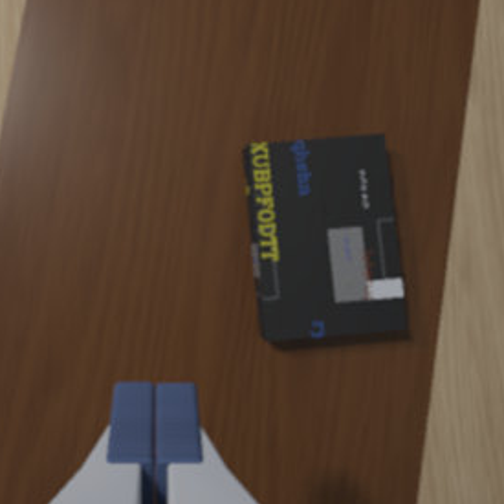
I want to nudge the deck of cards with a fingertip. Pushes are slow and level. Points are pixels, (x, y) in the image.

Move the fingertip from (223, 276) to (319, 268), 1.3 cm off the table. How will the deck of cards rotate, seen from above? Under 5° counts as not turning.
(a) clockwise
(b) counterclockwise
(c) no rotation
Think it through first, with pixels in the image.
In the image, it goes mostly right.
The center of mass is at (321, 236).
The push's line passes below the center of mass.
Pushing right, below the center of mass, turns it counterclockwise.
Answer: b
